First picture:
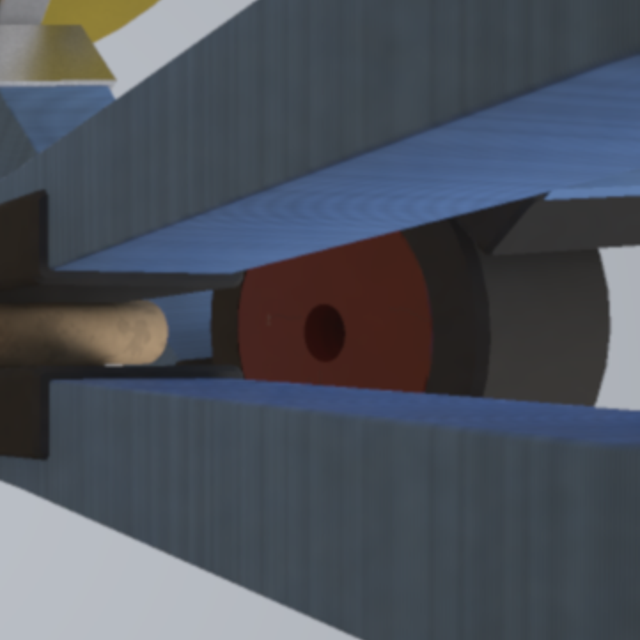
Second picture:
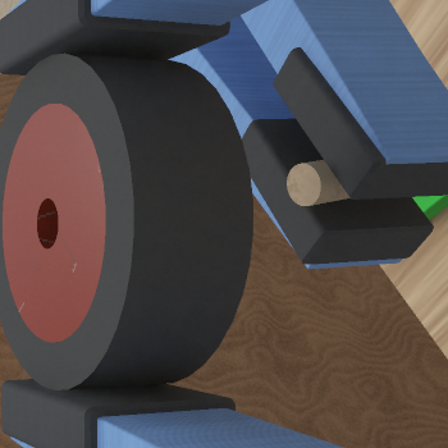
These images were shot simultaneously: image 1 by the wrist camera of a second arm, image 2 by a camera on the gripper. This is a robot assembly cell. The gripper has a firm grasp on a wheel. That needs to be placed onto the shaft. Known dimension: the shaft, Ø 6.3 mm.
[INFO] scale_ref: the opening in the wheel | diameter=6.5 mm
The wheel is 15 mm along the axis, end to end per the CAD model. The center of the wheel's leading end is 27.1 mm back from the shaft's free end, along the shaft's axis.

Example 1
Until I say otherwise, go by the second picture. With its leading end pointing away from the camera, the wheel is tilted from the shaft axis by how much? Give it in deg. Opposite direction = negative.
-5
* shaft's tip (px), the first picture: (144, 332)
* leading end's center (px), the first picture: (324, 333)
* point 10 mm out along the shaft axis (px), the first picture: (219, 329)
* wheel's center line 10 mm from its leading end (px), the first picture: (398, 326)
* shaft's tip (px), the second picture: (303, 184)
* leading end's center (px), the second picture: (153, 223)
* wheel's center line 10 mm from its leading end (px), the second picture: (85, 223)
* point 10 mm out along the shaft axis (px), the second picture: (249, 194)
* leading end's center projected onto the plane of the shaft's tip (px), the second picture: (306, 195)
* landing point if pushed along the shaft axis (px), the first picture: (135, 340)
